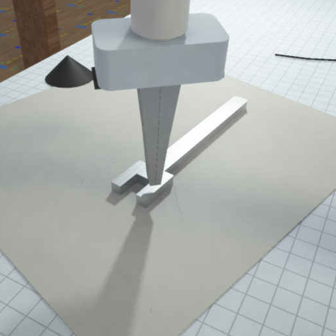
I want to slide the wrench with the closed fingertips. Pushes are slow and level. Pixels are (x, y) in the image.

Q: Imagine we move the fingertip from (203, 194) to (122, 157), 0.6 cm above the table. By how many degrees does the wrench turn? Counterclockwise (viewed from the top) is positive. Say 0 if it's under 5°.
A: -31
